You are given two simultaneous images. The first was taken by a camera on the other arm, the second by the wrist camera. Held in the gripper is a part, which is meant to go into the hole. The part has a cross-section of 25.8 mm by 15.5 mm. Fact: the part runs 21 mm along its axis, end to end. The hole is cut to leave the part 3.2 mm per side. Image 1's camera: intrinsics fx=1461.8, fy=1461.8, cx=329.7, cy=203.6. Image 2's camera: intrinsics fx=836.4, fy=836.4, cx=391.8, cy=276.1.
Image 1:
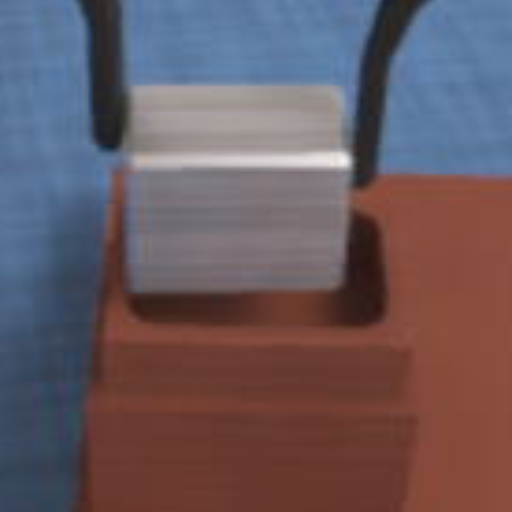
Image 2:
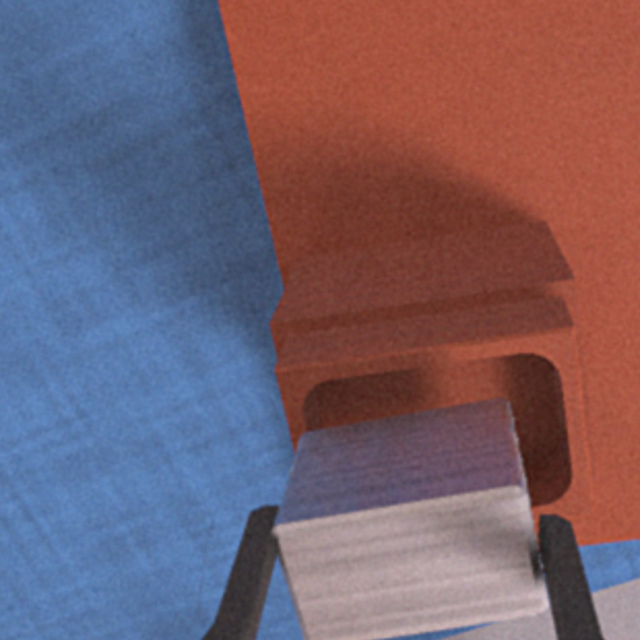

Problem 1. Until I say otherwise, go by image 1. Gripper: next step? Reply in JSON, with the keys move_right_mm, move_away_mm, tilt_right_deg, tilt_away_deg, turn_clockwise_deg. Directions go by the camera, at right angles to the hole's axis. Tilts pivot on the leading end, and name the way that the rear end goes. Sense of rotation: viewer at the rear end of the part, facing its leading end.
{"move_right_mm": 3.1, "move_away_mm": 1.1, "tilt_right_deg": 1, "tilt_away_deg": -1, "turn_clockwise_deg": 3}

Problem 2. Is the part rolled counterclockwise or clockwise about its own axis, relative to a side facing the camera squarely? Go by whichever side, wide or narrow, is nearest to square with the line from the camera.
counterclockwise

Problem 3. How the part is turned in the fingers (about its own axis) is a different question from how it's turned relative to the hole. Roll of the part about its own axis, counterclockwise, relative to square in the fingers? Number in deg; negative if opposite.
13.6
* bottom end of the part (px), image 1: (233, 253)
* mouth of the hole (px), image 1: (257, 264)
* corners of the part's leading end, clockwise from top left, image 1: (136, 218), (324, 216), (334, 288), (135, 292)
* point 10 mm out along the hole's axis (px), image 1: (260, 204)
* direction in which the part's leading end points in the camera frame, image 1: [-0.06, 0.77, 0.64]
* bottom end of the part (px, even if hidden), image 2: (415, 466)
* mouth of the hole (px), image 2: (438, 444)
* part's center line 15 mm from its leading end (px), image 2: (412, 542)
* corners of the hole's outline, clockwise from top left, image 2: (295, 384), (558, 347), (575, 502), (330, 532)
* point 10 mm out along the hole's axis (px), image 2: (440, 490)
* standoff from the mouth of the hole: 2.8 mm
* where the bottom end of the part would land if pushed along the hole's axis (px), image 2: (415, 454)
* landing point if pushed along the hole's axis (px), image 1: (232, 269)

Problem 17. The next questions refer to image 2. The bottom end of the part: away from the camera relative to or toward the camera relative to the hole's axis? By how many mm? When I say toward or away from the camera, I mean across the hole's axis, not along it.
1.5 mm away

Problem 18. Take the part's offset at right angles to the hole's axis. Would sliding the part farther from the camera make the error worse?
Yes

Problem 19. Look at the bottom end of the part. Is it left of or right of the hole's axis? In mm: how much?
2.9 mm left
